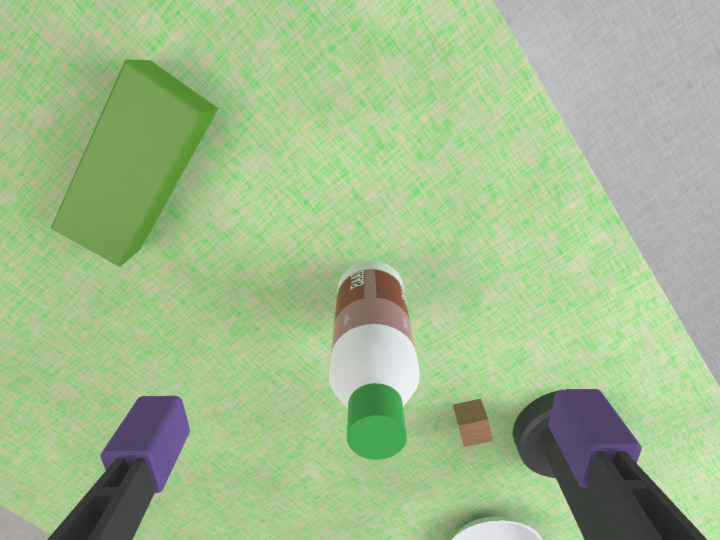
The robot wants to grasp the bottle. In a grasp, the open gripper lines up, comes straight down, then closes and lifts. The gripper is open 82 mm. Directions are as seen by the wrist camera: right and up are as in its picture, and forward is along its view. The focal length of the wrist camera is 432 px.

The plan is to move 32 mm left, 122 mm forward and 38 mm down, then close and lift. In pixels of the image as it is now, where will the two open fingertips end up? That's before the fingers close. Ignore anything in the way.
[219, 408] and [380, 405]

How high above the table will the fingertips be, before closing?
126 mm

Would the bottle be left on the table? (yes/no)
yes
